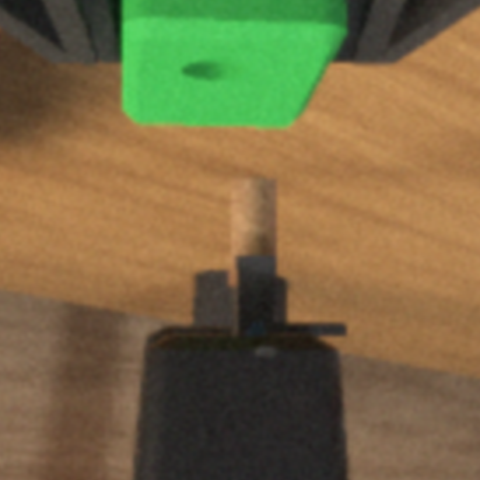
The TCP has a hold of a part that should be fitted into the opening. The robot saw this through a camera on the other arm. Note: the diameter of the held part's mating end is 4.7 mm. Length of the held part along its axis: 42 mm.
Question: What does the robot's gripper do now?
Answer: Swing the part's back end 8° nearer to the camera, pivoting on its tip. Move the part 4 mm to the left and 31 mm nearer to the camera. Then slide it straight in.
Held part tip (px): [254, 178]
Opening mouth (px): [214, 70]
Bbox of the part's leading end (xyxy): [231, 177, 277, 180]
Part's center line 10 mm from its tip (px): [252, 275]
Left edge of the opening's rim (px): [181, 70]
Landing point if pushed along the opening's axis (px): [254, 155]
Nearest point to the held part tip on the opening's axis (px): [214, 100]
